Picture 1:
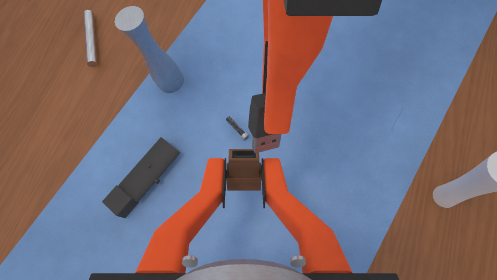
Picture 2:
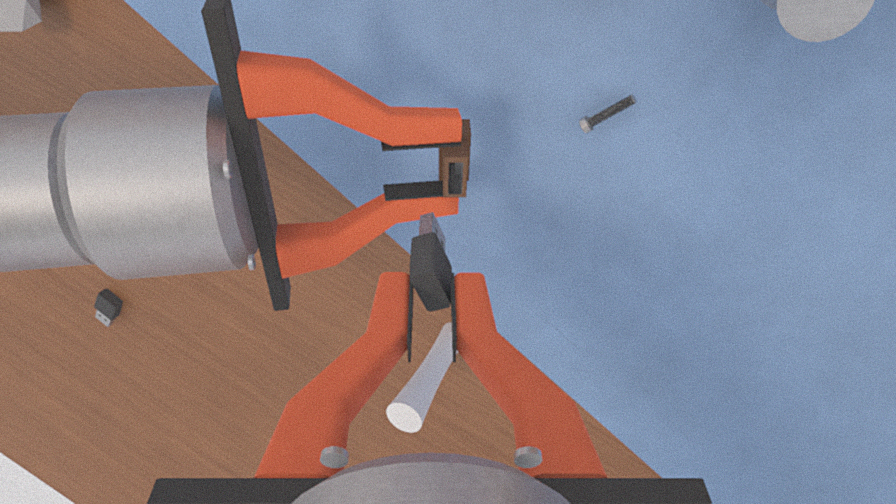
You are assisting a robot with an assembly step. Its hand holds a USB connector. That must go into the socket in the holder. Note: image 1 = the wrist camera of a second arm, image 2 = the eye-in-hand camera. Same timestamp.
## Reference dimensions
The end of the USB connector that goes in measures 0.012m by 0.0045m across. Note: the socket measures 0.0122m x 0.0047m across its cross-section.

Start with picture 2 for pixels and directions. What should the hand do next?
Swing the USB connector's tail end 2.6° to the near side, pivoting on its leading end. Turn it 20.6° clockwise, as seen from its tail end. Move the USB connector 8 mm right and 9 mm to the near side. Then guide it straight in.

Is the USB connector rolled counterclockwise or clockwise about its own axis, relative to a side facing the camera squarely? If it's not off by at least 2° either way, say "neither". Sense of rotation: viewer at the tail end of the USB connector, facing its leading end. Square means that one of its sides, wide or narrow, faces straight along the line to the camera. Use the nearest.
counterclockwise

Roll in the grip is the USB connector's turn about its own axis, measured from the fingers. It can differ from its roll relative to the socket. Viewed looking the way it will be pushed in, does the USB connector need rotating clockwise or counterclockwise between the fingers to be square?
clockwise

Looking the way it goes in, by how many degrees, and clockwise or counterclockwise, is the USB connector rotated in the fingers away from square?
It's rotated 20.7° counterclockwise away from square.
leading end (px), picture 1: (265, 147)
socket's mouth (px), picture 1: (243, 154)
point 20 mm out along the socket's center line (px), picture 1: (243, 125)
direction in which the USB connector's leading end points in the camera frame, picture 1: [-0.05, 0.66, 0.75]
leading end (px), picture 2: (433, 227)
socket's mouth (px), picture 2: (455, 178)
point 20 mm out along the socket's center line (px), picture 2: (457, 214)
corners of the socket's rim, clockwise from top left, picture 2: (448, 162), (463, 162), (462, 194), (447, 194)
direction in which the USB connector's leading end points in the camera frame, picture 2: [0.01, -0.68, 0.73]
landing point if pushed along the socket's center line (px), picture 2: (433, 203)
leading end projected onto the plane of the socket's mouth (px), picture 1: (264, 165)
